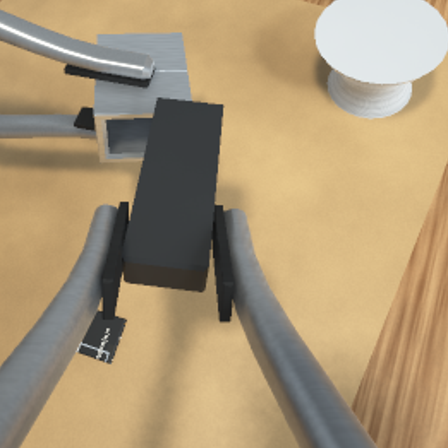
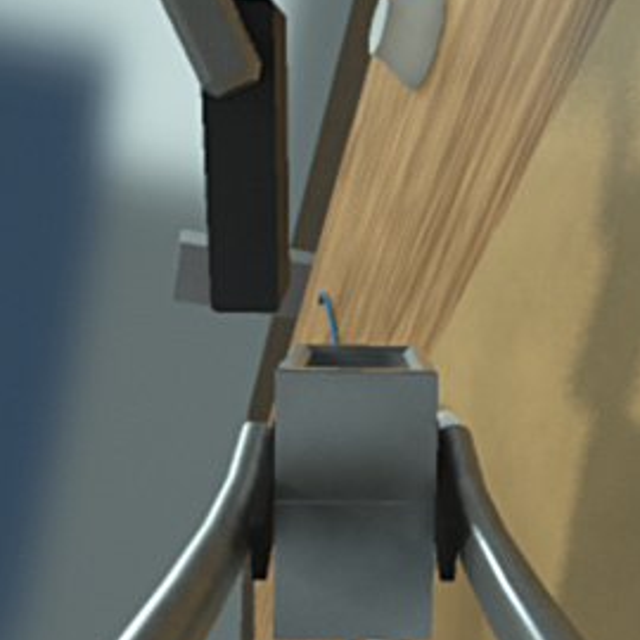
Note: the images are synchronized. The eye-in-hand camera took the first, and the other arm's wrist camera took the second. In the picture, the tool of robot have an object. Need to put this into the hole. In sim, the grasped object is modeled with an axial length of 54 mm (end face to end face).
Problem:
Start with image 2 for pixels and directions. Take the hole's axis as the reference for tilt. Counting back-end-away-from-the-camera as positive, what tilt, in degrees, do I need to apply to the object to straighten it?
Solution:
12.0 degrees
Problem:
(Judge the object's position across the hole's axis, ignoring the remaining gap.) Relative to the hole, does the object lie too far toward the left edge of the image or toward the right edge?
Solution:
It lies too far toward the left edge.
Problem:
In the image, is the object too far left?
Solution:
Yes
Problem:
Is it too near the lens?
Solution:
No
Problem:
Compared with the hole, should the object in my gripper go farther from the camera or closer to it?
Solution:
It should go closer to the camera.
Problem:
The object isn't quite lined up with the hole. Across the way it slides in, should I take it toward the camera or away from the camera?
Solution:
toward
